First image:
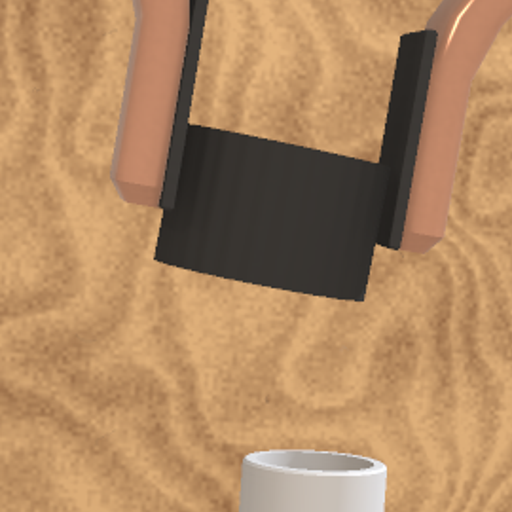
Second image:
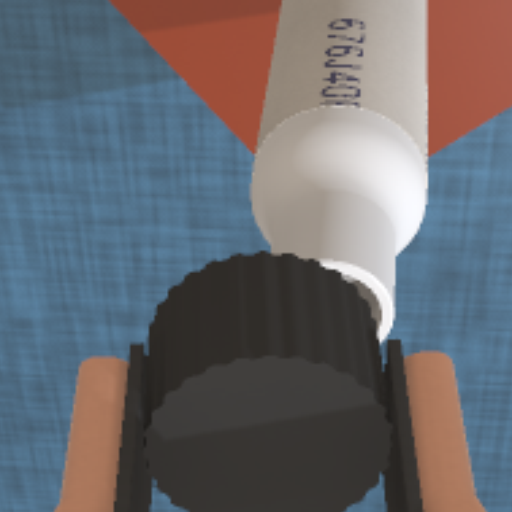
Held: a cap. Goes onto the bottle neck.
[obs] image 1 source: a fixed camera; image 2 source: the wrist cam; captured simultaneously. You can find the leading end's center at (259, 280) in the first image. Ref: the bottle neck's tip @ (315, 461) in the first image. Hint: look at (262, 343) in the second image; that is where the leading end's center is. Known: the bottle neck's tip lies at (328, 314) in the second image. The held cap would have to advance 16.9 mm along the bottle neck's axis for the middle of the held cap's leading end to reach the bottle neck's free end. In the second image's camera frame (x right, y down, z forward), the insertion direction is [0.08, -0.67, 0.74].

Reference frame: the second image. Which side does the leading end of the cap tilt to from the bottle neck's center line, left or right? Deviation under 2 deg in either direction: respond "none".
Left
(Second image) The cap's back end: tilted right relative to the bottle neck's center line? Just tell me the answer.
Yes
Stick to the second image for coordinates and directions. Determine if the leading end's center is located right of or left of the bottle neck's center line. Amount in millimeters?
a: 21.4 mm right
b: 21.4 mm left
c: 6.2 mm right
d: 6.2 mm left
d
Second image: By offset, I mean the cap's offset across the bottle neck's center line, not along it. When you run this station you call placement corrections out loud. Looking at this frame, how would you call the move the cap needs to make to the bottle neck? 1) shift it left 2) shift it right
2
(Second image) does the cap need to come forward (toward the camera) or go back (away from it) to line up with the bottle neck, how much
back, 9.5 mm
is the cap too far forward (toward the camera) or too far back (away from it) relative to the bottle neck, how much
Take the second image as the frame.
too far forward, 9.5 mm
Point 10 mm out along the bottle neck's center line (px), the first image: (322, 361)
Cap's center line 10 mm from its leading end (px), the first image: (278, 184)
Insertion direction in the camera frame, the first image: [-0.09, 0.99, 0.09]
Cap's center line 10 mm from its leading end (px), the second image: (266, 416)
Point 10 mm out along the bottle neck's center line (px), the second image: (322, 376)
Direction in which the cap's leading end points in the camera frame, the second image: [-0.04, -0.67, 0.74]
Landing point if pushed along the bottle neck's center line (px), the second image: (277, 237)
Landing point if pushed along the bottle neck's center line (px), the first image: (248, 443)
